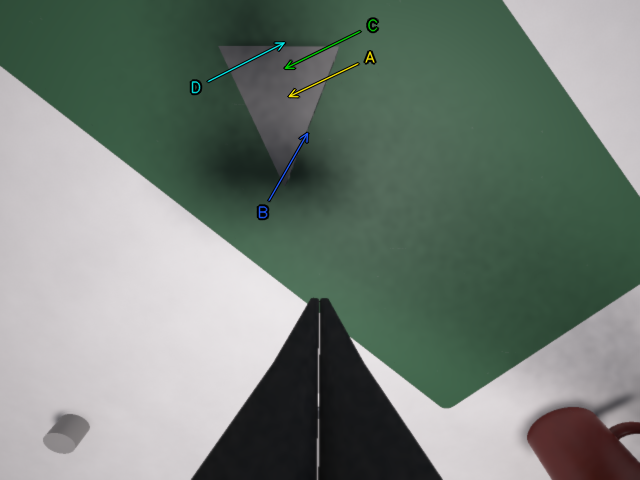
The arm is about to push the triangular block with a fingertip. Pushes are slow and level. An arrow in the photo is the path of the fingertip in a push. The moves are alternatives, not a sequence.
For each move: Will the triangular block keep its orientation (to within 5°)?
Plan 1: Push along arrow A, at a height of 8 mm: No
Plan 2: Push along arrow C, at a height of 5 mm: Yes
